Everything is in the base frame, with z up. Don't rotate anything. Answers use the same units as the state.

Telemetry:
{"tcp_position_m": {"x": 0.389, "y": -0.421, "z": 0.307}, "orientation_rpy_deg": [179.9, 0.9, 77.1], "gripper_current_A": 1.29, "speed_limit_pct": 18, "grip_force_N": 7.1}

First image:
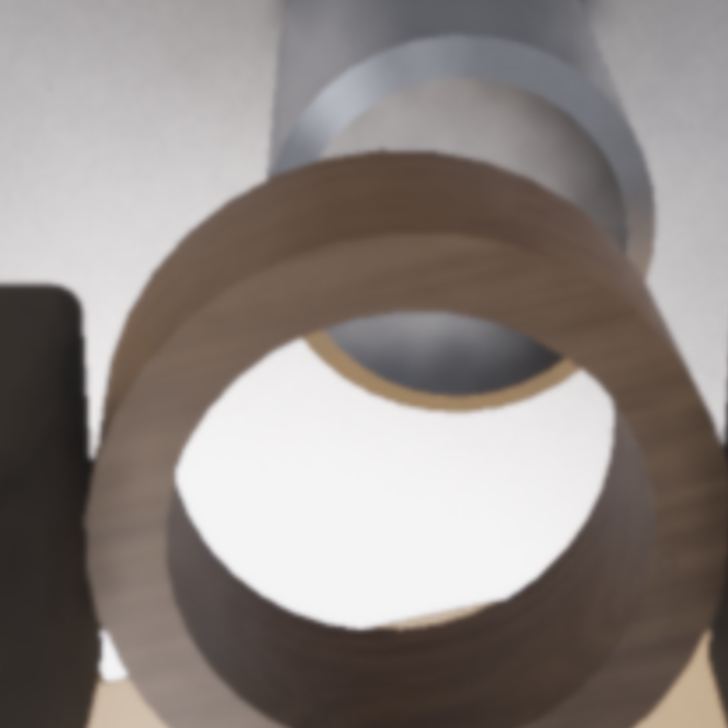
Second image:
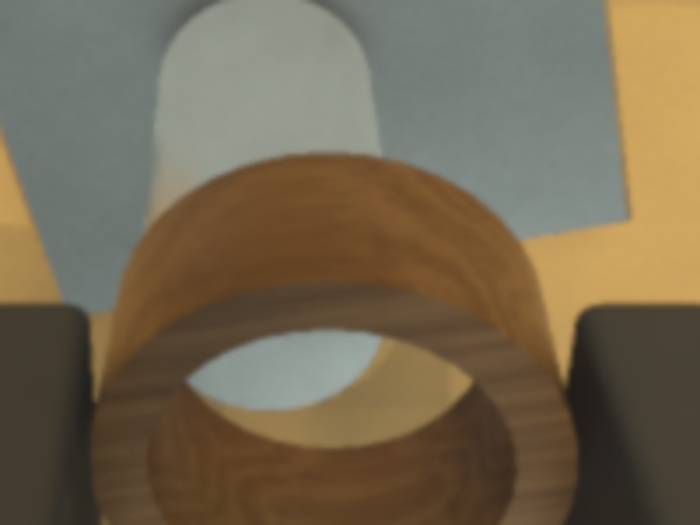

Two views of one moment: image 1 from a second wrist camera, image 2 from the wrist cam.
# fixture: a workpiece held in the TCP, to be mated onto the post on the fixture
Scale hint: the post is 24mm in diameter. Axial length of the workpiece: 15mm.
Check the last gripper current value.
1.29 A

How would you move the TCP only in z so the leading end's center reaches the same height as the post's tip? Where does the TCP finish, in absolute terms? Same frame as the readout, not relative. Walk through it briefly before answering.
Now at {"x": 0.389, "y": -0.421, "z": 0.307}
Move by {"x": 0.000, "y": 0.000, "z": -0.010}
x: 0.389 + 0.000 = 0.389
y: -0.421 + 0.000 = -0.421
z: 0.307 - 0.010 = 0.297
Answer: {"x": 0.389, "y": -0.421, "z": 0.297}

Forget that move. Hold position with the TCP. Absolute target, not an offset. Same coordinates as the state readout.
{"x": 0.389, "y": -0.421, "z": 0.307}
